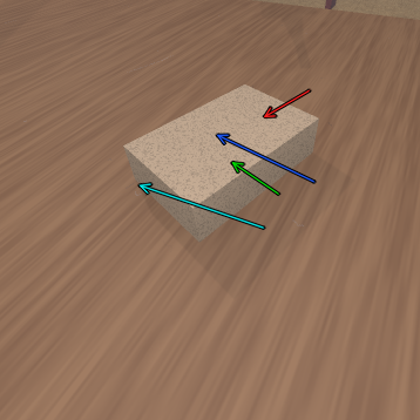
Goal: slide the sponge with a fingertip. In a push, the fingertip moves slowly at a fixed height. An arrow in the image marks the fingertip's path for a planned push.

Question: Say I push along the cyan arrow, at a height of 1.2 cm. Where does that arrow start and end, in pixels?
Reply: From [263, 227] to [140, 185]

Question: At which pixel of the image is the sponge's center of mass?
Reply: [226, 149]

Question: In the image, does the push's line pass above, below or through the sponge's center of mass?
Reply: Below it

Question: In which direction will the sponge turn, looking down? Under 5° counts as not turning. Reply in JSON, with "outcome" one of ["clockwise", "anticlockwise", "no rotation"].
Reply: {"outcome": "clockwise"}
